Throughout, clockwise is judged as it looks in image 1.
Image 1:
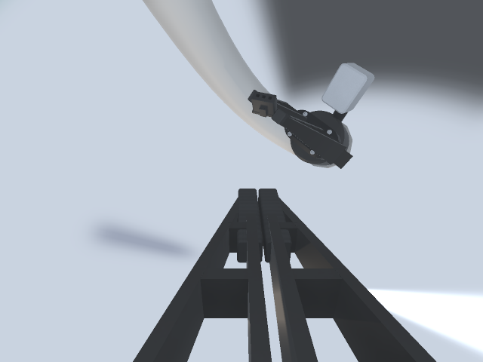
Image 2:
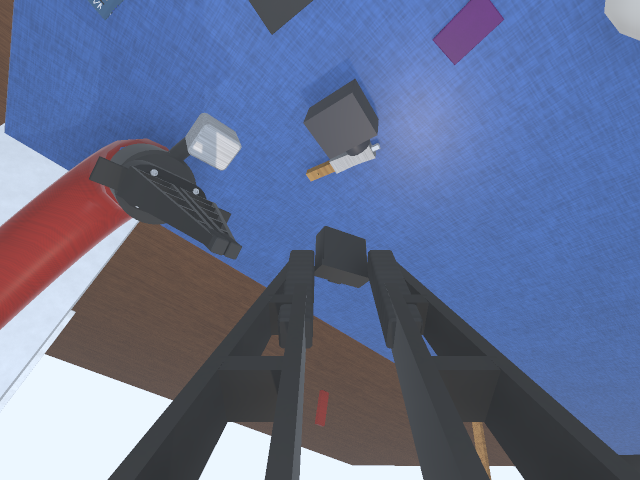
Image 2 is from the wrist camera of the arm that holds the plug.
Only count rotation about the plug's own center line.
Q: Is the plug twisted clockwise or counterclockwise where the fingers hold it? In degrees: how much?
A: Counterclockwise, 27 degrees
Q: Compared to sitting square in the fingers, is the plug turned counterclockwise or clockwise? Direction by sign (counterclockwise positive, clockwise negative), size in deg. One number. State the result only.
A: 27
